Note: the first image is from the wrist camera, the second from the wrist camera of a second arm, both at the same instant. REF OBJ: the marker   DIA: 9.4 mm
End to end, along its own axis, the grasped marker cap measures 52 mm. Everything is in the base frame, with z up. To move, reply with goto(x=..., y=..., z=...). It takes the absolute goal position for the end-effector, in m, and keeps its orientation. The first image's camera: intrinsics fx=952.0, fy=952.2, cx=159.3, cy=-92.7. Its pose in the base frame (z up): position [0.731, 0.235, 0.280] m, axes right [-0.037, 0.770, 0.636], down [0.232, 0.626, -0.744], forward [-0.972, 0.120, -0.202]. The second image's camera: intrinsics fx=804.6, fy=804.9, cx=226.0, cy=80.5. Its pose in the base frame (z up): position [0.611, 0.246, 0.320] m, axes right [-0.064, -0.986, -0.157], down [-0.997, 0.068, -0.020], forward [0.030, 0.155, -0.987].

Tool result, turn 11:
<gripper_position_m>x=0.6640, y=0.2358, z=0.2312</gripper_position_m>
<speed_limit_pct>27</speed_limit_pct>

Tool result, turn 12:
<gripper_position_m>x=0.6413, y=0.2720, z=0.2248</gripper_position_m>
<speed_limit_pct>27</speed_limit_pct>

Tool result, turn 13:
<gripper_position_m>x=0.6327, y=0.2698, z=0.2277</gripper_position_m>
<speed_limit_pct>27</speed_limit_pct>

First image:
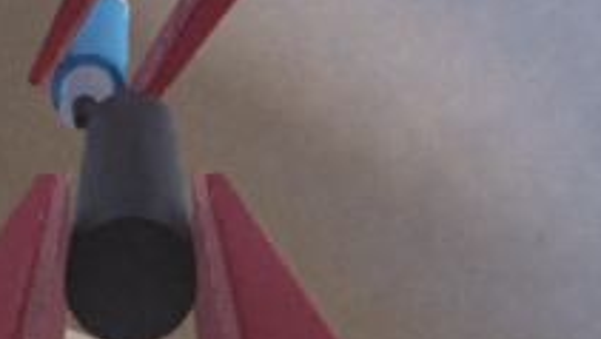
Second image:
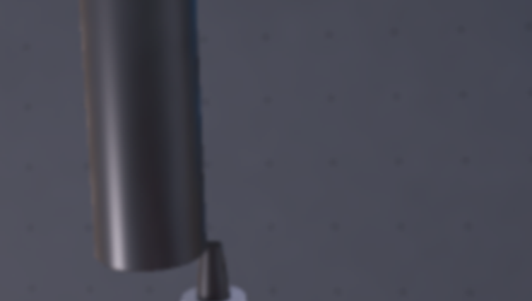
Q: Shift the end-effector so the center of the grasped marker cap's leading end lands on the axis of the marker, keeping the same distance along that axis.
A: goto(x=0.6329, y=0.2627, z=0.2242)
